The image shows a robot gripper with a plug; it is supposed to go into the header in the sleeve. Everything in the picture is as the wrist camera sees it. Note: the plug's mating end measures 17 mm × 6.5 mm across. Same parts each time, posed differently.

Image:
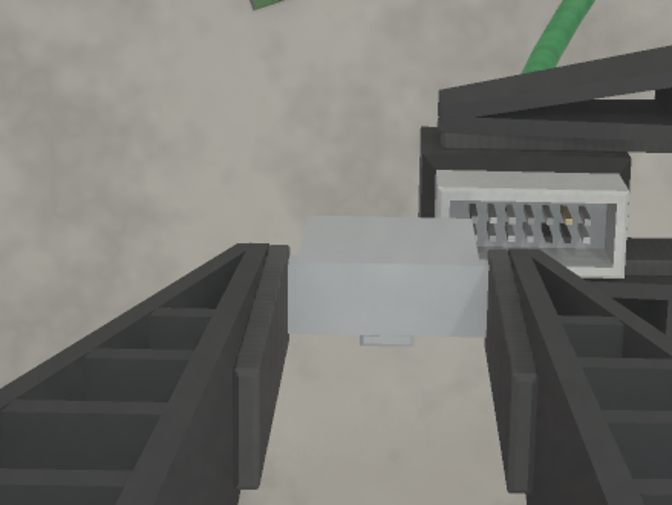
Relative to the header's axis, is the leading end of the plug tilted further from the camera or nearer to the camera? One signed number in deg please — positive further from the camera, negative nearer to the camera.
0
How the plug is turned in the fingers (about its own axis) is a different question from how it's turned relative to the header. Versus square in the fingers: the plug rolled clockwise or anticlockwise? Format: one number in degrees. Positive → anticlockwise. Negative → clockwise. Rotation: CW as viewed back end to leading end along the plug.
0
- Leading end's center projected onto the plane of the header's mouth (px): [389, 243]

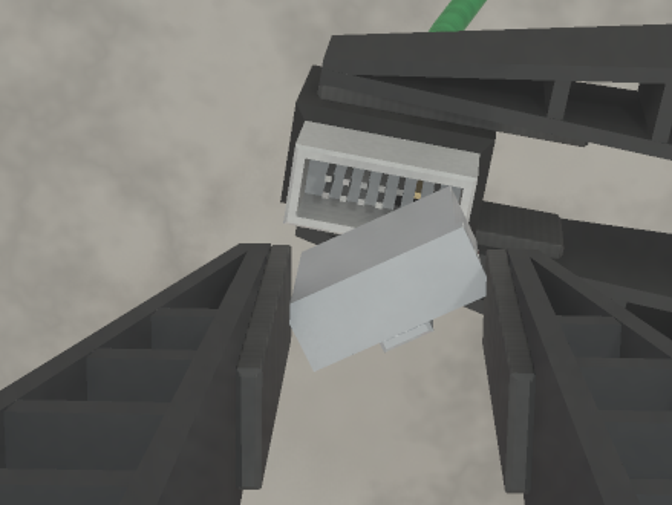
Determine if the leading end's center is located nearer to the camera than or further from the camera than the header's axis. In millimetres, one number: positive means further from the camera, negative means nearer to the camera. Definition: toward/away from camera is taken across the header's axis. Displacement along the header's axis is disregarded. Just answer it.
0.8
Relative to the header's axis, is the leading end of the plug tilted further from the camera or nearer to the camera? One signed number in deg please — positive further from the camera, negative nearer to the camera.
8
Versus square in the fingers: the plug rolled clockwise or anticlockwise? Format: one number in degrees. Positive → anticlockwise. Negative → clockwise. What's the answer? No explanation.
26
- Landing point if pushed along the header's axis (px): [395, 213]

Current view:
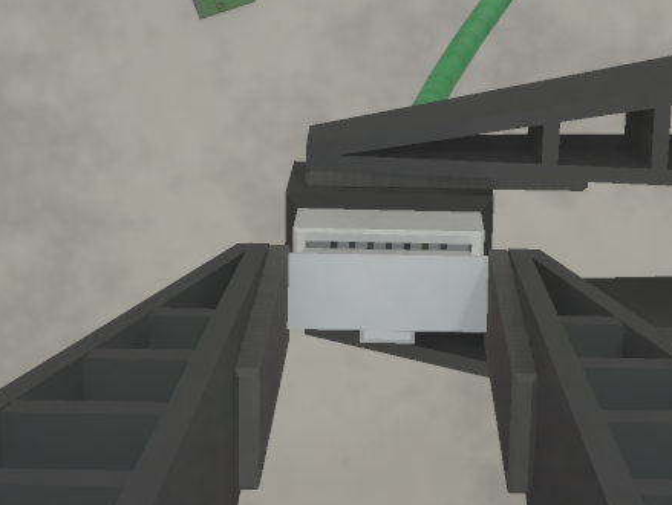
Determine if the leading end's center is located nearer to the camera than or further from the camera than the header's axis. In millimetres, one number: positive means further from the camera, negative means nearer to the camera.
0.1
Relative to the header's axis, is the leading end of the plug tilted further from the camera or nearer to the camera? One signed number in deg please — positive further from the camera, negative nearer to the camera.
15
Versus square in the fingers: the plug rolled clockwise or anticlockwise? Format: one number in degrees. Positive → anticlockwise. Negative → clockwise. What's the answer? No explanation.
0
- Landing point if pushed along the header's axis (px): [386, 275]

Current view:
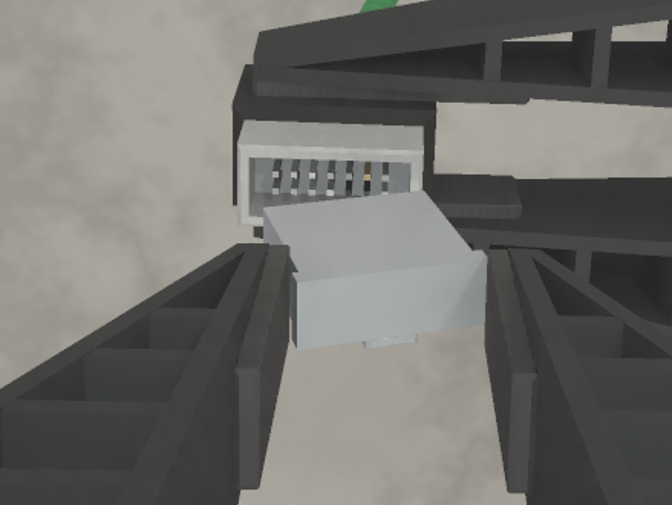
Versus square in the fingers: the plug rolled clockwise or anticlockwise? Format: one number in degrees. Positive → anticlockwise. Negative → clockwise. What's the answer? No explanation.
0
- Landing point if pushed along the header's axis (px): [346, 191]

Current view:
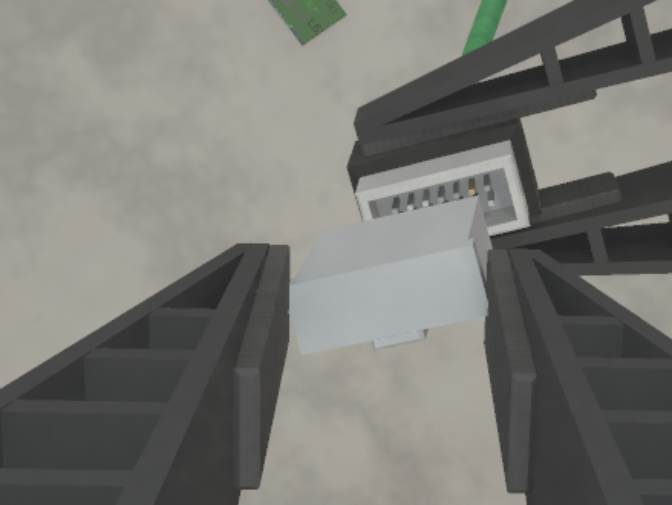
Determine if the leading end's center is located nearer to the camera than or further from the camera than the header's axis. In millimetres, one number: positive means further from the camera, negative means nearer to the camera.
-5.2
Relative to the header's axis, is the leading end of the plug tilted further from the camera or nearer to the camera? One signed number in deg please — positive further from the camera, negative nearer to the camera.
-1
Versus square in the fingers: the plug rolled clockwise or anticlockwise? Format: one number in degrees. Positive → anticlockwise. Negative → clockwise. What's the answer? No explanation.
17
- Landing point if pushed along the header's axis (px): [419, 167]

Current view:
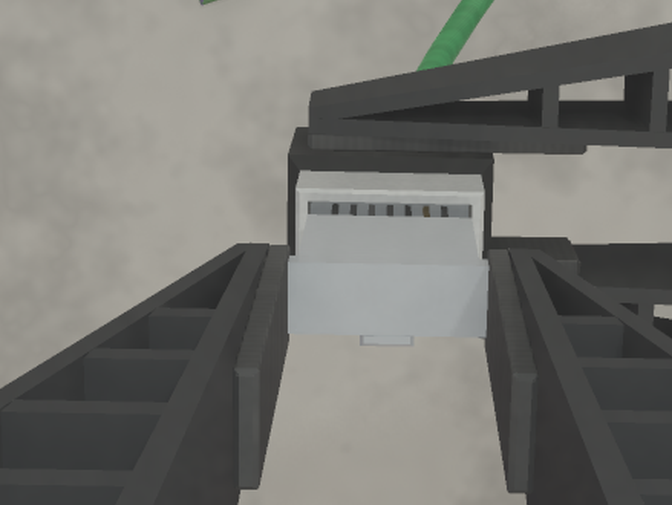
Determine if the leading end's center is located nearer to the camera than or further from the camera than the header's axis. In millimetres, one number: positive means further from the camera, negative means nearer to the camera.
0.0
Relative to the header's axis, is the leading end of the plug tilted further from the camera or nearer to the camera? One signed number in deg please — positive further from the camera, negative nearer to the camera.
0
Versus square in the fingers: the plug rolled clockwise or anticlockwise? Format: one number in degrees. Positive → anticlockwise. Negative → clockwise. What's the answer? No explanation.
0
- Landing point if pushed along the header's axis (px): [389, 234]

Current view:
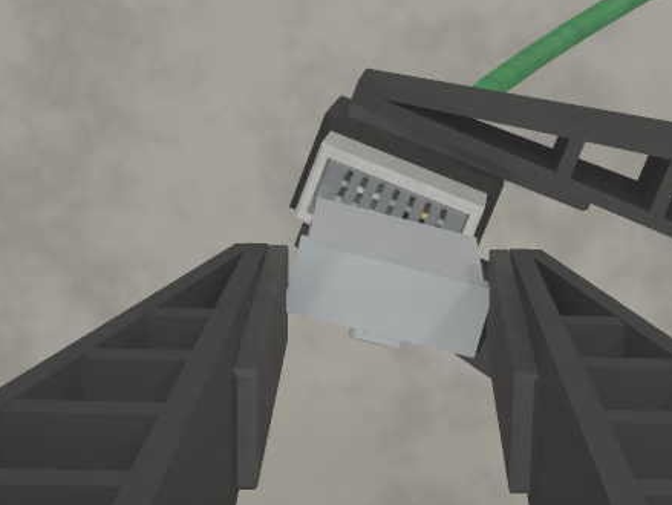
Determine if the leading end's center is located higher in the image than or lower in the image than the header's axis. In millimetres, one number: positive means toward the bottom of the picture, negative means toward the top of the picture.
-0.3
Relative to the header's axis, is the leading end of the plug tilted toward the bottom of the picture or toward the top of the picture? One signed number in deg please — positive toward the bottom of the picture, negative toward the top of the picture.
-3
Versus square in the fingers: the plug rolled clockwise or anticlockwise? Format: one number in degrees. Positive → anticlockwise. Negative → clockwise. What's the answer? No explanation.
-13
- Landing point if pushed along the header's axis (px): [403, 211]

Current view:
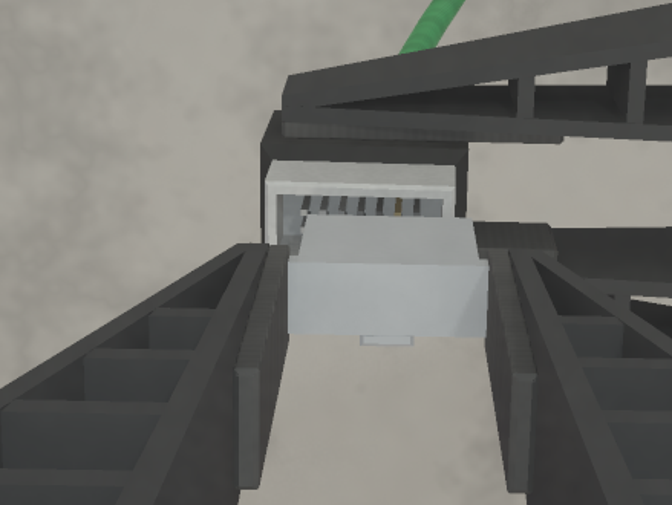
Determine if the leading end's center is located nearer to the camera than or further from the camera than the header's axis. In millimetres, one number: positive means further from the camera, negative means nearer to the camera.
0.4
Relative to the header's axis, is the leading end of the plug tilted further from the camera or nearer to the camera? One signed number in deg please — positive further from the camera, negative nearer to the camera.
3
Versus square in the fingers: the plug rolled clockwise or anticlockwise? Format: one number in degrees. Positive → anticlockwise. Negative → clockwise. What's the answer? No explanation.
0
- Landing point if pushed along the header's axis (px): [390, 235]
